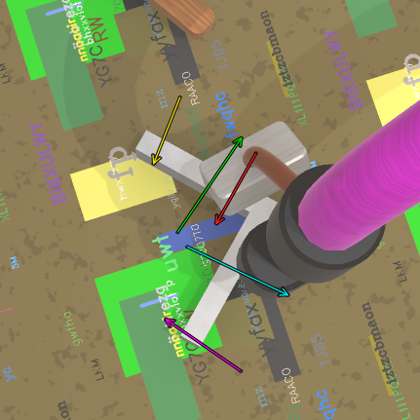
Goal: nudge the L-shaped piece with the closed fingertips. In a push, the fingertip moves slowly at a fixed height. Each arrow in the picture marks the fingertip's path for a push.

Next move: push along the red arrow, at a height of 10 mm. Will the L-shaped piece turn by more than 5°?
No
